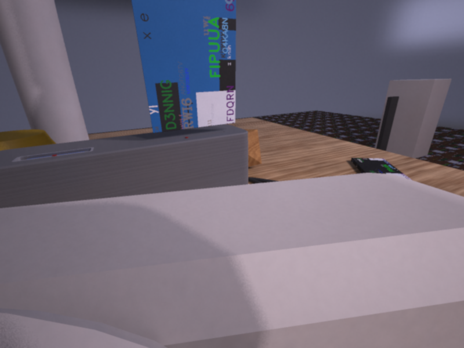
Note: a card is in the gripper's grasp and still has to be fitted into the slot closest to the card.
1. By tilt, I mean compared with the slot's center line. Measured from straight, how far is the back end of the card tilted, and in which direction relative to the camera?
5°, toward the camera
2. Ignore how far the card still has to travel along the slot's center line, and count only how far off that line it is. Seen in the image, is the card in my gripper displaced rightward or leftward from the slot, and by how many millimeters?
Rightward, 8 mm
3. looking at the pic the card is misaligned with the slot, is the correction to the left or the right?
to the left
